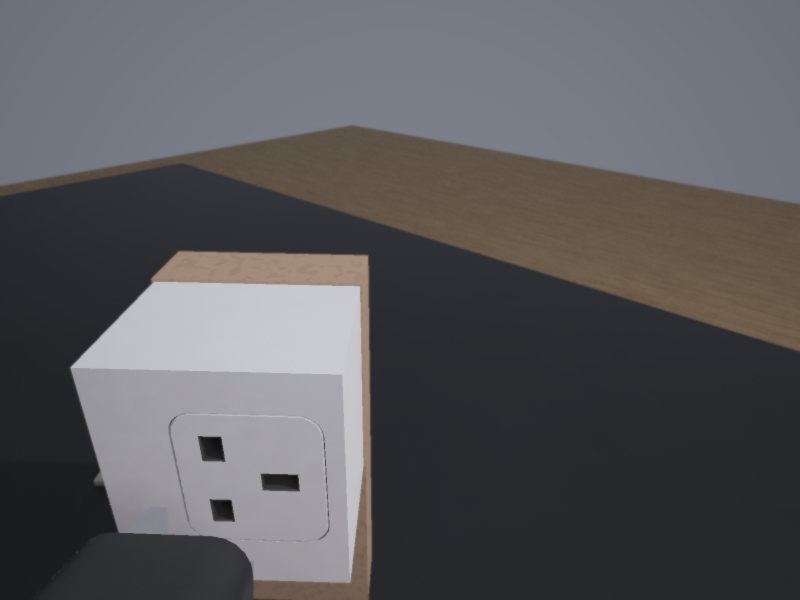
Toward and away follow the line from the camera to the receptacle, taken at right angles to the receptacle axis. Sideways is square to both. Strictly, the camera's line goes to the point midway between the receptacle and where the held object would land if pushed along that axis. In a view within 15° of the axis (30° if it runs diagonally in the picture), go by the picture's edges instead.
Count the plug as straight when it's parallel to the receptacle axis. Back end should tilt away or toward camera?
away

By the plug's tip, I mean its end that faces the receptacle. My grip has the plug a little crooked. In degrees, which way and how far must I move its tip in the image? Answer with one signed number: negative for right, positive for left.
6°

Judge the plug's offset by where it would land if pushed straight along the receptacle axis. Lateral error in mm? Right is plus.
-4.2 mm

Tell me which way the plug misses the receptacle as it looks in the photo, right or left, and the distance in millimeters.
Left, 4.2 millimeters

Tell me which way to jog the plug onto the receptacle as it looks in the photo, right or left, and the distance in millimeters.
Right, 4.2 millimeters
